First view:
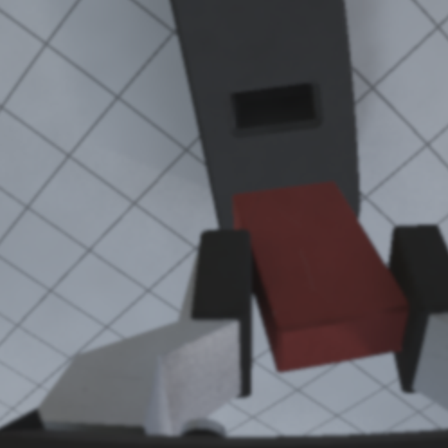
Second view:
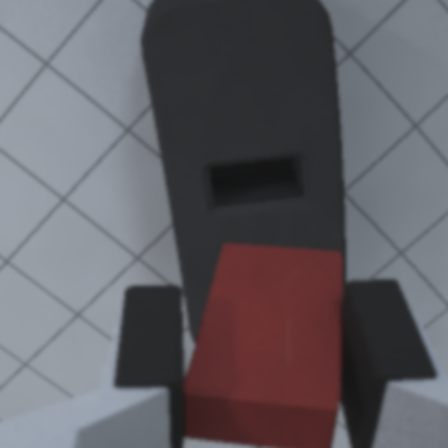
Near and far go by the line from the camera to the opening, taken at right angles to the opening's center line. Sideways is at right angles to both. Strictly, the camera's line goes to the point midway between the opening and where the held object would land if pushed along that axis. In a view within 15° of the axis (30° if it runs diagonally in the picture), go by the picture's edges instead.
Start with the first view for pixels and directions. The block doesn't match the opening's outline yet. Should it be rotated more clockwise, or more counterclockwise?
It should be rotated more counterclockwise.

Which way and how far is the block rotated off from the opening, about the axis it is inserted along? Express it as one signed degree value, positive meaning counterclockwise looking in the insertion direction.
-6°

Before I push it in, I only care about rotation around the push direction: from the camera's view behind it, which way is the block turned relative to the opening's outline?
Clockwise

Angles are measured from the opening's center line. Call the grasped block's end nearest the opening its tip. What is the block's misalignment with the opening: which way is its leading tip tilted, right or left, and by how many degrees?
Left, 11 degrees

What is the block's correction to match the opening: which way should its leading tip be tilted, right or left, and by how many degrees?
Right, 11 degrees

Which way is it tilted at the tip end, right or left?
left

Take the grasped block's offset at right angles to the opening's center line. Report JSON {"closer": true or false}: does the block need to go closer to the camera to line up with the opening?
{"closer": true}

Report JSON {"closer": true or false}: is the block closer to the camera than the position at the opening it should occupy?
{"closer": false}
